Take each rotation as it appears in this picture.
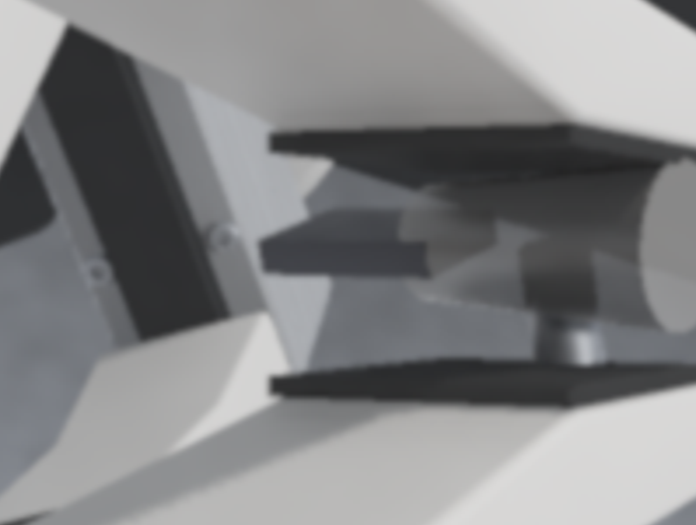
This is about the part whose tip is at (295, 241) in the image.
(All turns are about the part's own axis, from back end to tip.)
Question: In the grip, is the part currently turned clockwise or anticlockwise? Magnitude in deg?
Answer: anticlockwise, 16.4 deg
